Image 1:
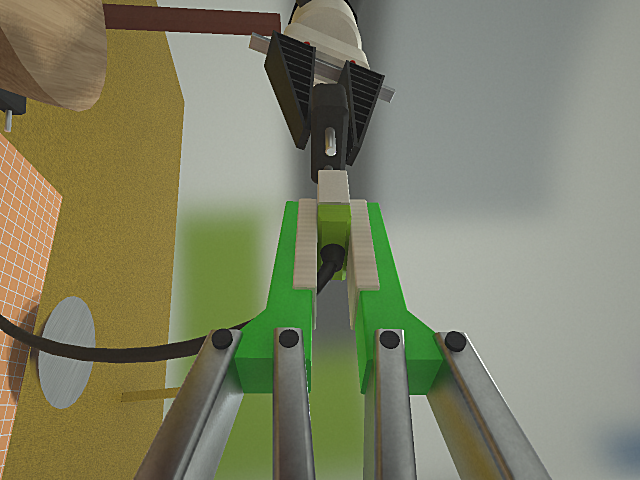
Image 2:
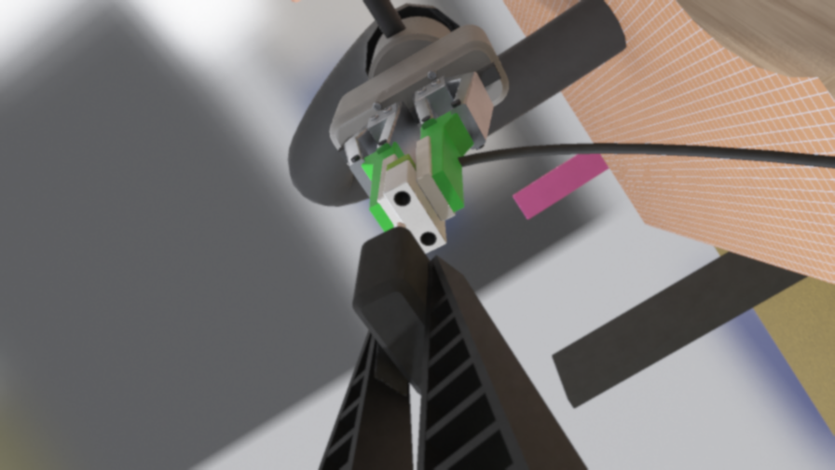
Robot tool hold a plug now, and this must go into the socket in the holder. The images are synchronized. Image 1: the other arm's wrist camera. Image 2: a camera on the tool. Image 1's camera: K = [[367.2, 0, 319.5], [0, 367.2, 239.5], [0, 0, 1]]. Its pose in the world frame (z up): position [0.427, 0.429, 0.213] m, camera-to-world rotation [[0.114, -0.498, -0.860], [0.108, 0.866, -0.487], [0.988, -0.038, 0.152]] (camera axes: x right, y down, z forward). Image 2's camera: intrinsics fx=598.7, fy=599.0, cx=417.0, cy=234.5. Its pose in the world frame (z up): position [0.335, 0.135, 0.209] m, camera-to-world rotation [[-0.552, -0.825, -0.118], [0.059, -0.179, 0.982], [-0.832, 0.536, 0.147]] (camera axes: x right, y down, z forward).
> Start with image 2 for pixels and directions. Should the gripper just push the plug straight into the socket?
Yes. It's lined up and straight, so push it straight in.
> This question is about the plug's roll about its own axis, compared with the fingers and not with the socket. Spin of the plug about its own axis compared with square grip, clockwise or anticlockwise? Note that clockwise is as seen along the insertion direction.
Clockwise
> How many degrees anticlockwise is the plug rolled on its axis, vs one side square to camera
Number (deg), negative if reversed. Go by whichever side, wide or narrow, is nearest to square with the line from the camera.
30
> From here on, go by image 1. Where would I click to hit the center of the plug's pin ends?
[330, 172]
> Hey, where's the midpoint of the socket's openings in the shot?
[330, 203]
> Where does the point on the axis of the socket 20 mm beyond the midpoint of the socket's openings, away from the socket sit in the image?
[329, 174]
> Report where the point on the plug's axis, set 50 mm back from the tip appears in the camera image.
[327, 120]
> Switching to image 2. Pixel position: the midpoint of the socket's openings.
[415, 219]
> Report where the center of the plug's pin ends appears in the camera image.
[414, 249]
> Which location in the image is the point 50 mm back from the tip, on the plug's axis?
[413, 347]
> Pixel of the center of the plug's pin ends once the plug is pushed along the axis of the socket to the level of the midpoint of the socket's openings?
[414, 218]
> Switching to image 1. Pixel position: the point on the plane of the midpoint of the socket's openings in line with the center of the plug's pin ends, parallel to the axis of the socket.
[331, 202]
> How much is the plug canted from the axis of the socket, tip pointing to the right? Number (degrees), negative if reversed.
0
